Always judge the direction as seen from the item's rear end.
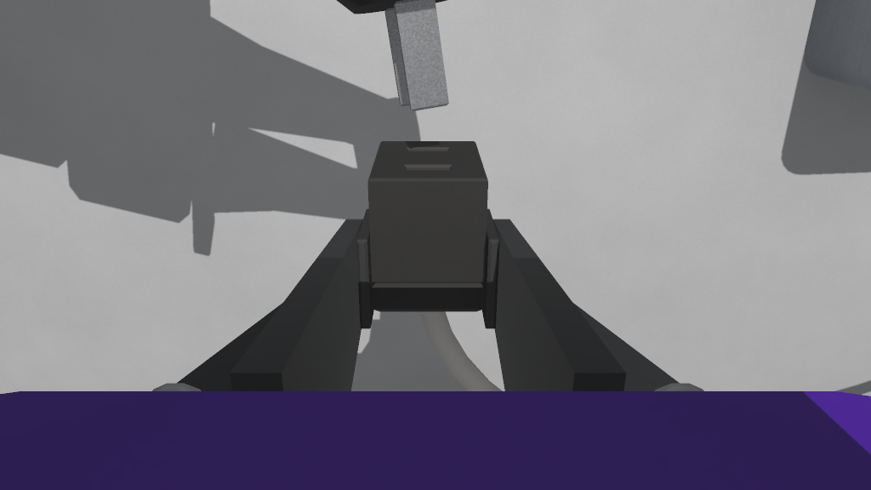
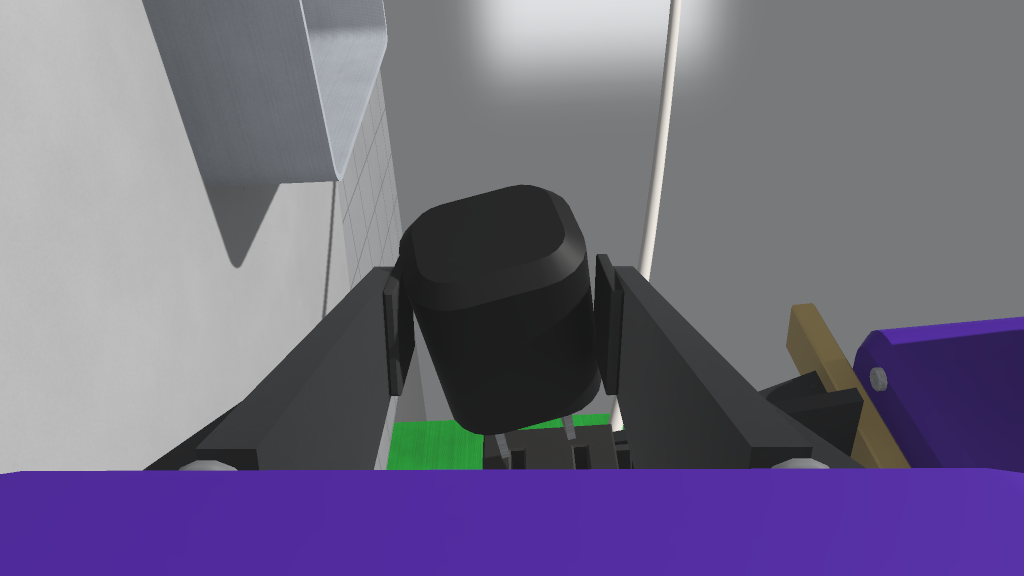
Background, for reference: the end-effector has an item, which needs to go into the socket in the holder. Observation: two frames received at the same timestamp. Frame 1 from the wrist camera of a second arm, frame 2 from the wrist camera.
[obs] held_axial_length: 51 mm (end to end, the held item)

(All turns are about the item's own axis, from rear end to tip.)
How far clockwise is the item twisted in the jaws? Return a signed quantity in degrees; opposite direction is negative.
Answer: -12
